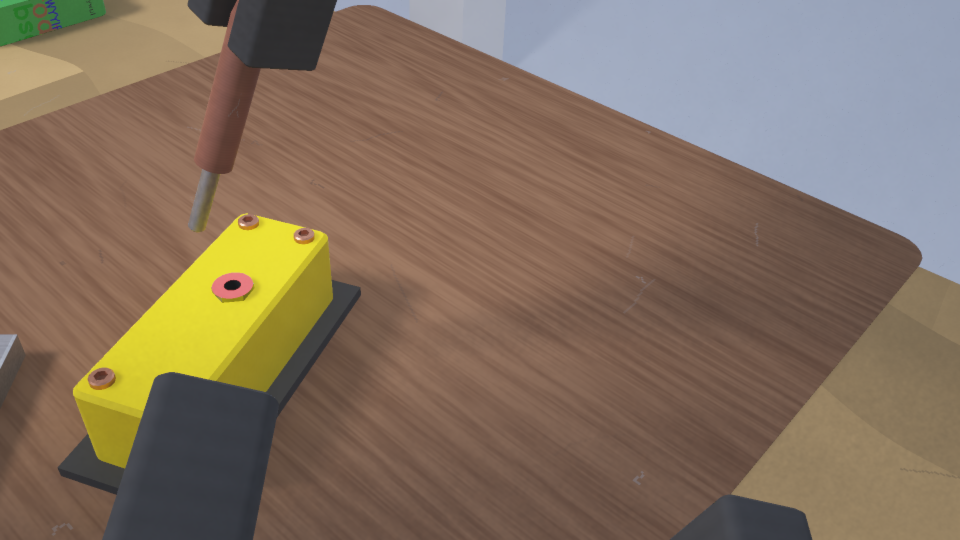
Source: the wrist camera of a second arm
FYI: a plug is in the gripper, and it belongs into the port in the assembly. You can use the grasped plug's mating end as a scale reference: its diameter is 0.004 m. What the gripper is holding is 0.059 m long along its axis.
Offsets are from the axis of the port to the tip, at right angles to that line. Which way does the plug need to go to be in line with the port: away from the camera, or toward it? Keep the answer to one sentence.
It needs to go away from the camera.
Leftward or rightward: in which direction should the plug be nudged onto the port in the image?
Rightward
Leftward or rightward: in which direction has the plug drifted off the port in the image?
Leftward
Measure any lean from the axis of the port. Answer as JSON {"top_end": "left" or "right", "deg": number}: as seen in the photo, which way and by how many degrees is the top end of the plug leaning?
{"top_end": "right", "deg": 21.0}
